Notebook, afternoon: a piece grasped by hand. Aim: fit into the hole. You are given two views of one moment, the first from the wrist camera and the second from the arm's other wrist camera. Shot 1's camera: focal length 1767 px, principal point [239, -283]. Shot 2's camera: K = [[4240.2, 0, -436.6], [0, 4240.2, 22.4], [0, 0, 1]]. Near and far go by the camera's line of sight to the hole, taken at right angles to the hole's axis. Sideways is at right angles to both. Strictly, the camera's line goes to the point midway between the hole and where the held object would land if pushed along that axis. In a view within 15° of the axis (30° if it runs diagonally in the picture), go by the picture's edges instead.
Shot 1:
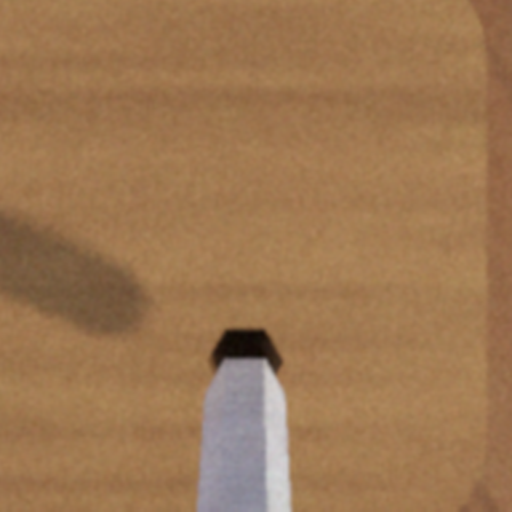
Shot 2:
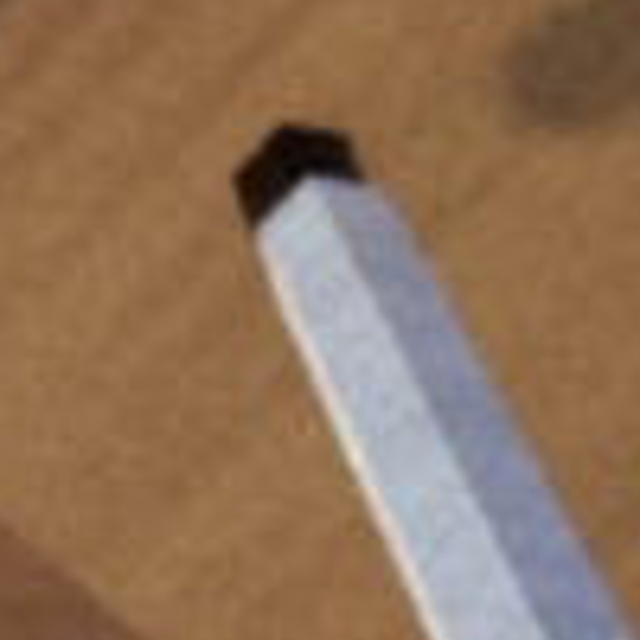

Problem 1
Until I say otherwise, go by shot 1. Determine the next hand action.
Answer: It's lined up and straight, so guide it straight in.
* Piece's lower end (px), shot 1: [244, 392]
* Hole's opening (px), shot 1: [245, 361]
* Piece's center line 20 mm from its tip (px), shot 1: [243, 483]
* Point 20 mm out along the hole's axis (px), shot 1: [245, 444]
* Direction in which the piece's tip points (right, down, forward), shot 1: [0.01, 0.00, 1.00]
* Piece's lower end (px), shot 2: [330, 241]
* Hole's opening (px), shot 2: [303, 187]
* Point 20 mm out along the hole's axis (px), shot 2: [374, 334]
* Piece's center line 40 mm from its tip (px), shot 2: [502, 586]
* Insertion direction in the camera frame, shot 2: [0.00, -0.31, 0.95]
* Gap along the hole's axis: 7.9 mm
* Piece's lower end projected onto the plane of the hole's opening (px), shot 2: [303, 186]
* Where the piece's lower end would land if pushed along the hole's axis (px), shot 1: [244, 361]
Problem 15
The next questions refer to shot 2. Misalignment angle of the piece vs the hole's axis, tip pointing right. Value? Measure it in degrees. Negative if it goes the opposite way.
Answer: 0
